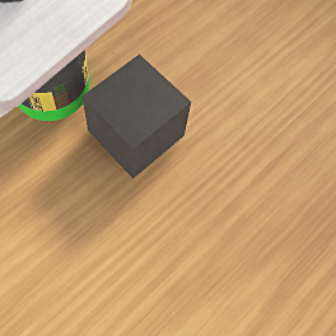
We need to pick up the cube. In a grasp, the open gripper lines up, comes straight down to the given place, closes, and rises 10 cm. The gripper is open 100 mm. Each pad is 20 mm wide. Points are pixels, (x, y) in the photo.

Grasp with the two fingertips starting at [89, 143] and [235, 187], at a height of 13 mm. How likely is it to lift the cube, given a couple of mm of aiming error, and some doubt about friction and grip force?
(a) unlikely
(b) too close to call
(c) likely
a
